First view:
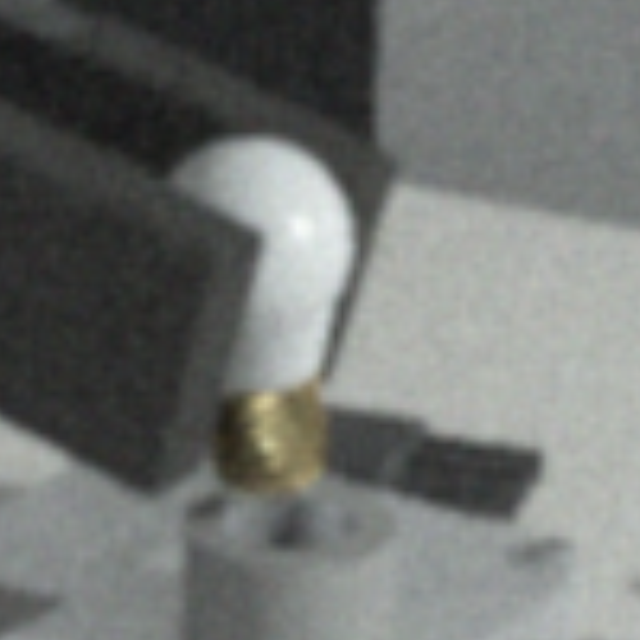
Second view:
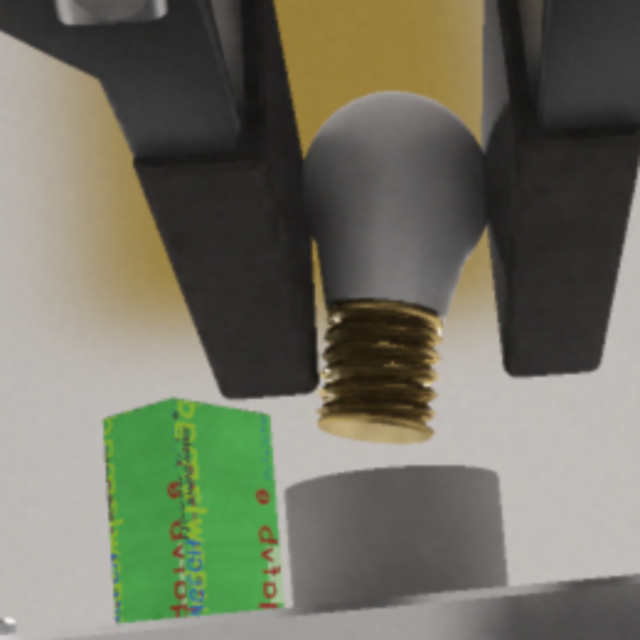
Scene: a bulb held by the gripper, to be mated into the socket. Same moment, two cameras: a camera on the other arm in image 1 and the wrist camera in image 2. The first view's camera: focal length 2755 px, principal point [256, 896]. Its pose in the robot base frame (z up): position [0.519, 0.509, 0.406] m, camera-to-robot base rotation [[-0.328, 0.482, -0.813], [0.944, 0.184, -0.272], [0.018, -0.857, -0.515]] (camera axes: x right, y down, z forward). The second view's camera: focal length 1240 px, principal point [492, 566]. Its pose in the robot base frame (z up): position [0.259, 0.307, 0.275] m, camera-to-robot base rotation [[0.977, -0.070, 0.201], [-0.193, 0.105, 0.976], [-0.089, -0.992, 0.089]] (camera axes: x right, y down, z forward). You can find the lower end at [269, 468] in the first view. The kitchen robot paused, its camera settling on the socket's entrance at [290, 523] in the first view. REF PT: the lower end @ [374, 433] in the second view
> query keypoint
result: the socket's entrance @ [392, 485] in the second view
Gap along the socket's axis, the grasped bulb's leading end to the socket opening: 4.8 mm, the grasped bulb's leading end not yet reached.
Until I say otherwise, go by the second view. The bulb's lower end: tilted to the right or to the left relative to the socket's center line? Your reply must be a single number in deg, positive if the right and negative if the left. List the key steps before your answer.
Lower end at [374, 433]
30 mm back along its center line: [401, 140]
If it were straight, that would be at [350, 141]
The difference has a component of 50.2 px to the right
At about 9.93 px/mm, that's 50.2 / 9.93 = 5.1 mm
Its tail end leans asin(5.1 / 30) = 10° that way, so its lower end points to the left
Final answer: -10

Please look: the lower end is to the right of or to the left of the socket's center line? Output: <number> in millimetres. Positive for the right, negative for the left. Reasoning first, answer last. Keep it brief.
Lower end at [374, 433], socket at [392, 485]
Gap along the axis ≈ 4.8 mm
Pushed straight in, it lands at [378, 481]
Its miss has a component of 13.1 px to the left
Scale that way ≈ 10.04 px/mm
Offset = 13.1 / 10.04 = 1.3 mm
Final answer: -1.3

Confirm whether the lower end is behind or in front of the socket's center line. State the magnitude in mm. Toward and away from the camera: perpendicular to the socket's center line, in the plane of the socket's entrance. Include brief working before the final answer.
The second view: lower end at [374, 433], socket at [392, 485]
The first view: lower end at [269, 468], socket at [290, 523]
Let g be the gap along the axis, d the offset away from the second view's camera, and s the offset to the right in the second view
s ≈ -1.3 mm
In the second view it looks 5.3 mm out along the axis: 0.99 g - 0.16 d = 5.3
In the first view it looks -2.3 mm across the axis (right is positive): 0.91 d - 0.42 s = -2.3
Solving: g = 4.8 mm, d = -3.1 mm
Final answer: In front, 3.1 mm
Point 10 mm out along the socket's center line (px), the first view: [292, 429]
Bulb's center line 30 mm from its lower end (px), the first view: [245, 189]
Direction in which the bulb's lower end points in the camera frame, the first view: [0.08, 0.77, 0.63]
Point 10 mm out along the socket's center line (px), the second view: [384, 388]
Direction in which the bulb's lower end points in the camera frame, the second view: [-0.08, 0.99, -0.08]
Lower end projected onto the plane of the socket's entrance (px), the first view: [268, 512]
